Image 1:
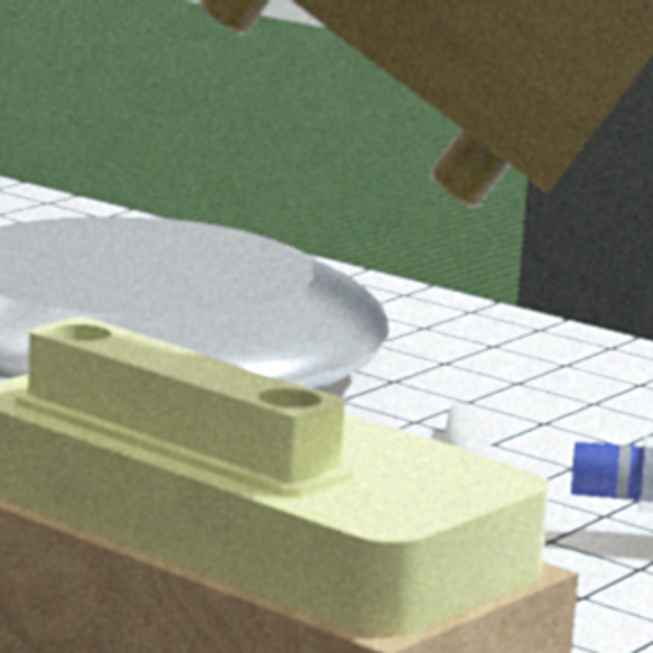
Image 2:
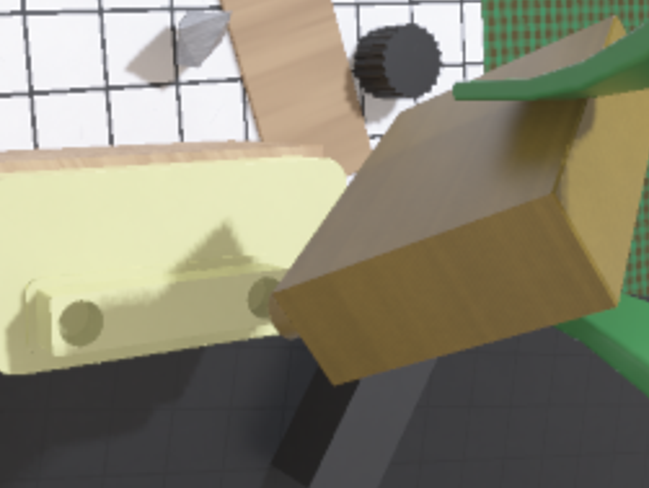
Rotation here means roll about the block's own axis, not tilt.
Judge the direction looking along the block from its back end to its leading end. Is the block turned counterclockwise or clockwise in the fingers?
Counterclockwise

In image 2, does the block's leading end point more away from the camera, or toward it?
Away

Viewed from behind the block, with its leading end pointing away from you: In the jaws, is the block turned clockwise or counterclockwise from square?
Counterclockwise

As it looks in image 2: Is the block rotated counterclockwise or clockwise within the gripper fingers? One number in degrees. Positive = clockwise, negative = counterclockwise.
-25
